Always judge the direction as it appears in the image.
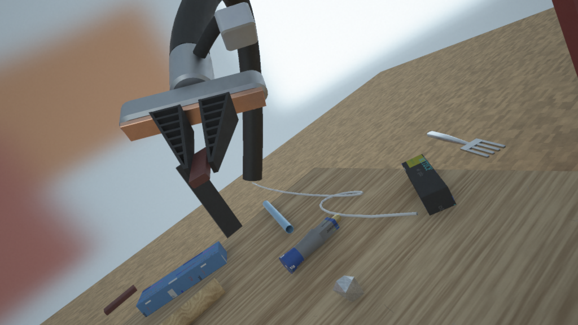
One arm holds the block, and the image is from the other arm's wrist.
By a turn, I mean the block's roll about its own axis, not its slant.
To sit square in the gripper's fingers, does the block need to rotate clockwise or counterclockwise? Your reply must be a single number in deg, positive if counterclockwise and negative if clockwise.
-18
